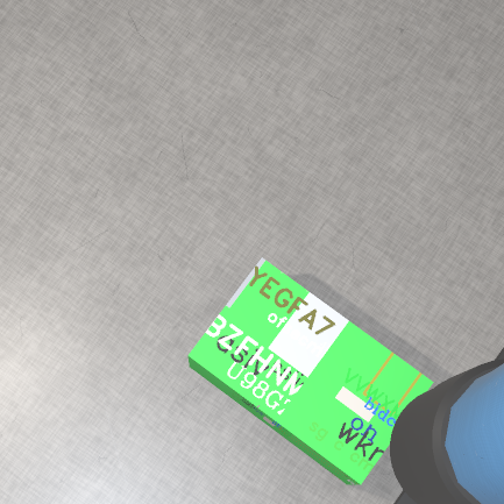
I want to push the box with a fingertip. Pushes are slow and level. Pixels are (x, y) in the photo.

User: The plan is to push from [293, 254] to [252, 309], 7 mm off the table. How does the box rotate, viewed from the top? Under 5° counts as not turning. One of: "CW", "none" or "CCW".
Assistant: CCW
